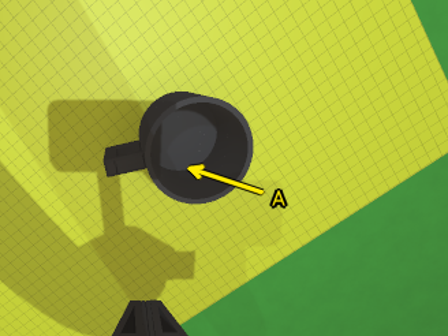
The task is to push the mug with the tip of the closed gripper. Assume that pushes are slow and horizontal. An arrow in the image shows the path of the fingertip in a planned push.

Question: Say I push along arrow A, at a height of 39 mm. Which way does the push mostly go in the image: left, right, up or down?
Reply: left

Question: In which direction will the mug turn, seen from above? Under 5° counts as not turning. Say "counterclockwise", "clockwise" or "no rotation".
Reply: clockwise
